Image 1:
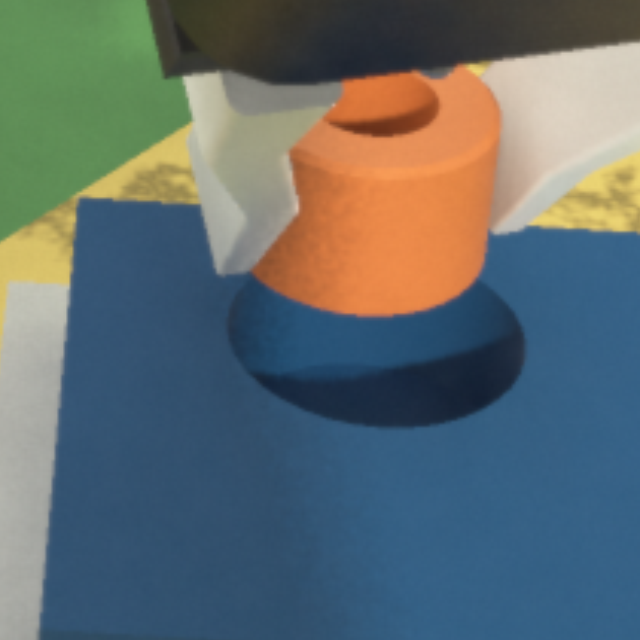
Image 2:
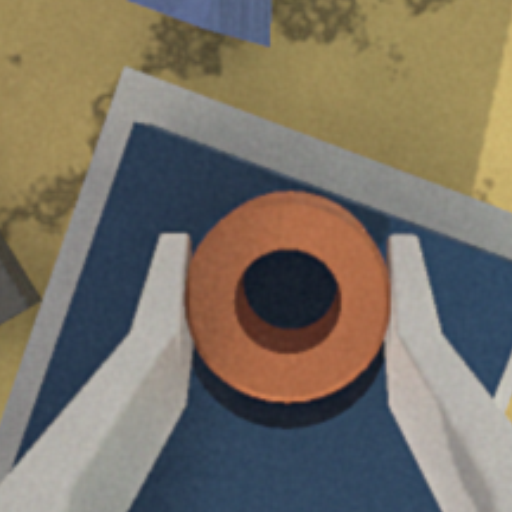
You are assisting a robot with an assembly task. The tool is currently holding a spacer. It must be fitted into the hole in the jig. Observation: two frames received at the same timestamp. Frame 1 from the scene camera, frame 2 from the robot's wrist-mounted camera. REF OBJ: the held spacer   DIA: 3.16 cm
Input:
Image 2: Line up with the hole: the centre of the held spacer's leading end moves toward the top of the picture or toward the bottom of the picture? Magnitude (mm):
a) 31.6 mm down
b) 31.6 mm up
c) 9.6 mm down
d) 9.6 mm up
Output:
c

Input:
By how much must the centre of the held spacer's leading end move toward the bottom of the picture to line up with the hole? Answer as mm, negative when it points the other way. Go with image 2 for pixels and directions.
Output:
9.6

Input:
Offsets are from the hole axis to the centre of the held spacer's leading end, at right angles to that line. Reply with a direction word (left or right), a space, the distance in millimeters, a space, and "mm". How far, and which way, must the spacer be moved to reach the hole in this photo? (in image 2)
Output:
left 0.8 mm

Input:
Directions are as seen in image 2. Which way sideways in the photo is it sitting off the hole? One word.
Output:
right
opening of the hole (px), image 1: (376, 333)
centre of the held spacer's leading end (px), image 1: (358, 239)
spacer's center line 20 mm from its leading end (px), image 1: (372, 103)
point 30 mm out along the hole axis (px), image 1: (399, 128)
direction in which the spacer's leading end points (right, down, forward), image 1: [-0.07, 0.89, 0.45]
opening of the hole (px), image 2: (287, 330)
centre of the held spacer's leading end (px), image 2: (290, 283)
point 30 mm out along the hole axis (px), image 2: (282, 366)
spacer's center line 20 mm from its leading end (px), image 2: (288, 301)
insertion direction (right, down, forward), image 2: [-0.03, -0.12, 0.99]
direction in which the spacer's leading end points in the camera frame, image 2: [-0.03, -0.12, 0.99]
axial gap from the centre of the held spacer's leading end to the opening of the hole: 7.4 mm
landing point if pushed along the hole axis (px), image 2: (291, 277)
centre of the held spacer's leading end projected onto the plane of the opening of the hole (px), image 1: (353, 288)
